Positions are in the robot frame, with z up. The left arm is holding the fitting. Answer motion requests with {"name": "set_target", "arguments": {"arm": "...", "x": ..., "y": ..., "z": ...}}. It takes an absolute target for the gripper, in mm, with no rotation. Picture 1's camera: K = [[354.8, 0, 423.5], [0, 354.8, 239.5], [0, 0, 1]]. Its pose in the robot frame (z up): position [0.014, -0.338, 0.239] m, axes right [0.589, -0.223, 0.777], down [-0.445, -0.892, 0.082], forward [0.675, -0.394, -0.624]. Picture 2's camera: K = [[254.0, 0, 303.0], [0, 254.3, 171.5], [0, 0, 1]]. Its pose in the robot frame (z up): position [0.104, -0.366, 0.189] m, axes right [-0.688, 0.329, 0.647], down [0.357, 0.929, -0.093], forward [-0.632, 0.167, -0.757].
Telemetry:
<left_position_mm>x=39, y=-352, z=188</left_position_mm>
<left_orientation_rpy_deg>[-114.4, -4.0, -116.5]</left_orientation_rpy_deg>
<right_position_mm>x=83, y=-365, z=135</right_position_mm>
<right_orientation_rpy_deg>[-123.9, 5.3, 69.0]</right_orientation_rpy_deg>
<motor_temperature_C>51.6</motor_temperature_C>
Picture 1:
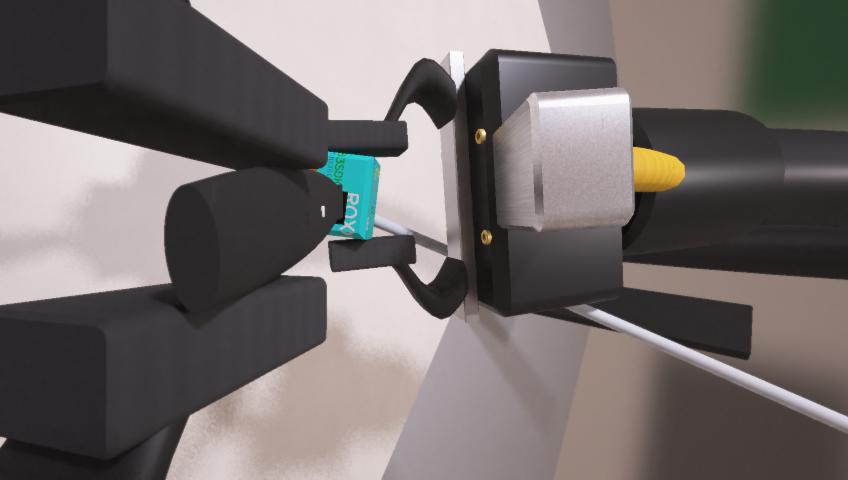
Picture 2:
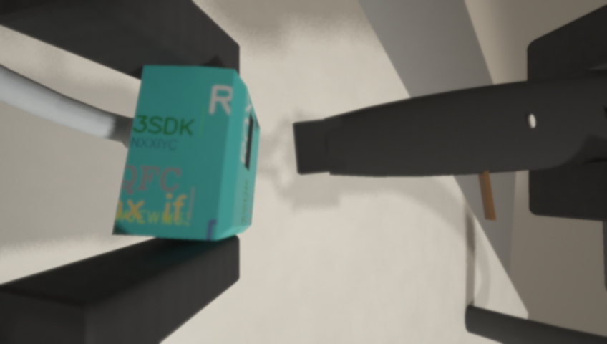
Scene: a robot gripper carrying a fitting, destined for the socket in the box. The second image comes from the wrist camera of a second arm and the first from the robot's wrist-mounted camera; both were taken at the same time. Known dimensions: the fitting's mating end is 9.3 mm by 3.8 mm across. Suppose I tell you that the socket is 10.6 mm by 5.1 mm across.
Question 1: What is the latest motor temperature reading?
51.6 C
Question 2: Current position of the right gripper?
x=83, y=-365, z=135
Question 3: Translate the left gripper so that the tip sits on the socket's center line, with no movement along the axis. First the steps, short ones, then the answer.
Now at x=39, y=-352, z=188
Move by x=-2, y=-1, z=-1
x: 39 - 2 = 37
y: -352 - 1 = -353
z: 188 - 1 = 187
Answer: {"name": "set_target", "arguments": {"arm": "left", "x": 37, "y": -353, "z": 187}}
